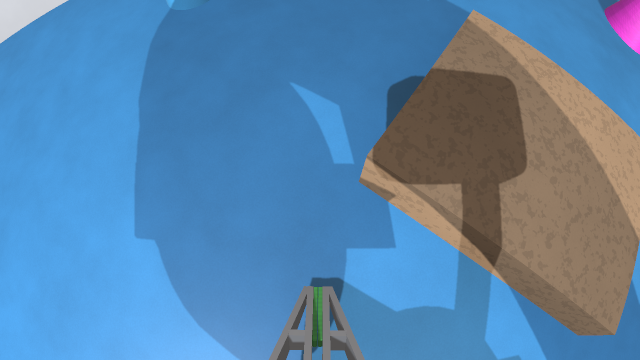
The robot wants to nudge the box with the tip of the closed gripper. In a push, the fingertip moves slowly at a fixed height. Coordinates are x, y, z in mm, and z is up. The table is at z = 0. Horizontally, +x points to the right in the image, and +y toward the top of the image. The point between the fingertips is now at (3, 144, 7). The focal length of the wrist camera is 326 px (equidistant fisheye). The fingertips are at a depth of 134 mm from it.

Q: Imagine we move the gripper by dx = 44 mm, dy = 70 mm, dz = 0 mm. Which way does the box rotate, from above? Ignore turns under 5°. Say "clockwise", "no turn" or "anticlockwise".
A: clockwise
